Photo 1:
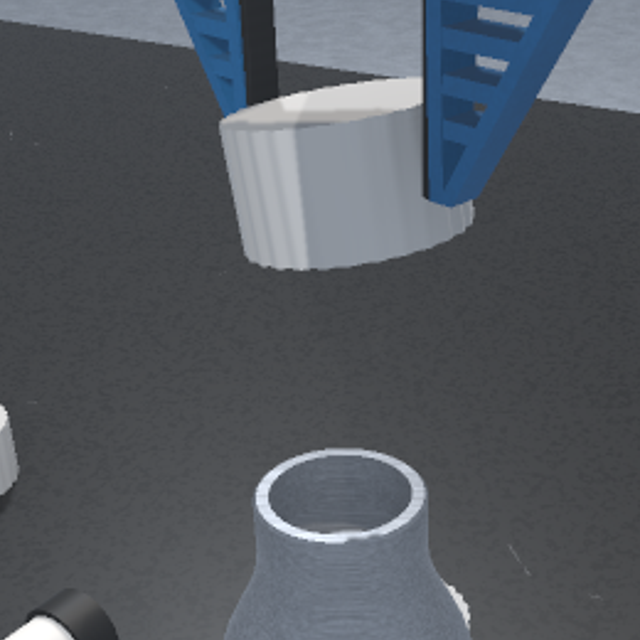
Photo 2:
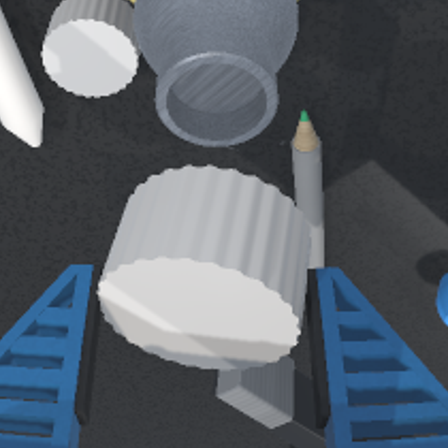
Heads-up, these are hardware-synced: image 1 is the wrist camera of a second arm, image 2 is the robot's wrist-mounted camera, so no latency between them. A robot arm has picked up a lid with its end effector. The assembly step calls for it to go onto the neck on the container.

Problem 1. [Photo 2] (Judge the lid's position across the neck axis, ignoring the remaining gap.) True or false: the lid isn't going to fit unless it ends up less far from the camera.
False
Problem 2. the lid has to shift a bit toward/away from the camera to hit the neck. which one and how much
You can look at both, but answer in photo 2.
away, 6.0 mm
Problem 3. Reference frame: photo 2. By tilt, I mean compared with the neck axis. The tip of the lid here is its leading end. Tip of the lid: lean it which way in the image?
Left
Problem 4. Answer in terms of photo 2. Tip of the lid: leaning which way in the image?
Right
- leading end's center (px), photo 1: (359,233)
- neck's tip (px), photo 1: (340,492)
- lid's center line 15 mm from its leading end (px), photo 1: (342,131)
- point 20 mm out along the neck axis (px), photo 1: (335,385)
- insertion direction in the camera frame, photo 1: [0.02, 0.85, 0.52]
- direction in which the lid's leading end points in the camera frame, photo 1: [0.15, 0.90, 0.41]
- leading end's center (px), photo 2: (217,232)
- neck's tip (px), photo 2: (216,103)
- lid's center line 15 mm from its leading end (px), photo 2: (201,300)
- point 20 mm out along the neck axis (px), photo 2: (217,164)
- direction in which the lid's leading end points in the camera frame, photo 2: [0.20, -0.69, 0.70]
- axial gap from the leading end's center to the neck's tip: 43.2 mm
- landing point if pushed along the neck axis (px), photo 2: (216,83)
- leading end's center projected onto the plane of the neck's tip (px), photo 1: (365,478)
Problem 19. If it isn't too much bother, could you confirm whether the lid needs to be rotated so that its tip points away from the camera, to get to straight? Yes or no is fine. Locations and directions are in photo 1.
Yes
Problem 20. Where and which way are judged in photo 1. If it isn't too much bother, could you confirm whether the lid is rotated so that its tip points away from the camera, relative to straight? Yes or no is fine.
No
